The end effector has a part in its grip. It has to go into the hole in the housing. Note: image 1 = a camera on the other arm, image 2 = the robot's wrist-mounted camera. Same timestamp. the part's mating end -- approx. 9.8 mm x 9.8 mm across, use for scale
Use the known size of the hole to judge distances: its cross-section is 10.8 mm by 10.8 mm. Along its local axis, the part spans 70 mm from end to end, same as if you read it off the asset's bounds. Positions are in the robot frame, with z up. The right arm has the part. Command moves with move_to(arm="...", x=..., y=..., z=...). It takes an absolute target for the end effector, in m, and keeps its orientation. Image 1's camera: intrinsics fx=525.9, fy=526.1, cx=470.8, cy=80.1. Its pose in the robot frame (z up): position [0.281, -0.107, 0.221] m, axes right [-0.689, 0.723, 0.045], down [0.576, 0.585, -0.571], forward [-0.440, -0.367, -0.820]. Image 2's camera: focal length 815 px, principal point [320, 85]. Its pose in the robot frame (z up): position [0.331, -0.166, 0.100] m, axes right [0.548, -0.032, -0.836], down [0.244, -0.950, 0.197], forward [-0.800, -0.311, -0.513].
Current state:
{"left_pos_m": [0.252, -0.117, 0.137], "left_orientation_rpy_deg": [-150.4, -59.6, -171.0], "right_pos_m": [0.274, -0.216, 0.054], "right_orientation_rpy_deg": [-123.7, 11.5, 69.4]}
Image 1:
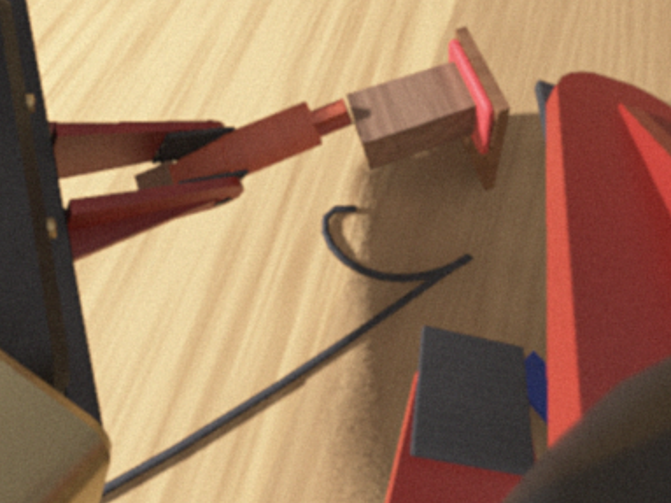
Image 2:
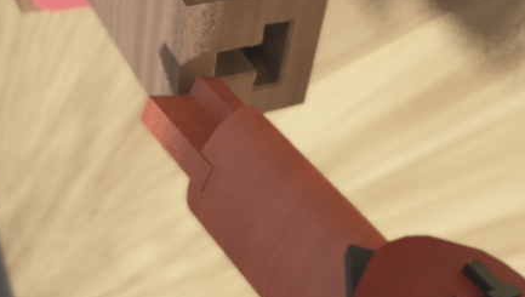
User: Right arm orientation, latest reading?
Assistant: [-123.7, 11.5, 69.4]
